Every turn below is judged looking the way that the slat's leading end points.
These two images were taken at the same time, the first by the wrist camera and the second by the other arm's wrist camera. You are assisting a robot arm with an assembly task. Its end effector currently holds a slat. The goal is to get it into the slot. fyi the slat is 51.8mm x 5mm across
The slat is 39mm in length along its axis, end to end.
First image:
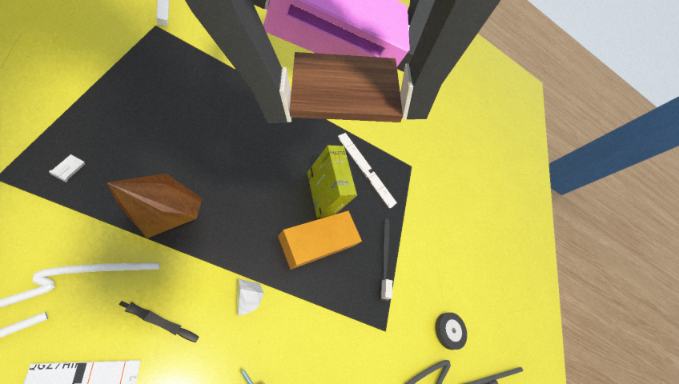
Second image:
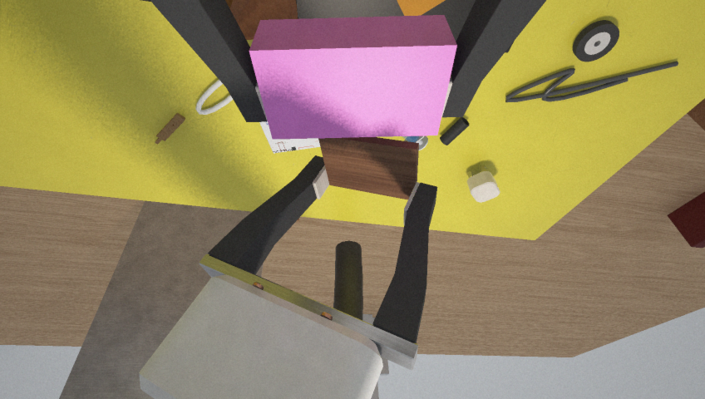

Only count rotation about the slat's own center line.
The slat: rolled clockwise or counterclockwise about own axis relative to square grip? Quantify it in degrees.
Clockwise, 6 degrees
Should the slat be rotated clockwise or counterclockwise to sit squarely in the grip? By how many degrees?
Counterclockwise, 6 degrees
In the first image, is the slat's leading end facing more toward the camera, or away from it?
Away
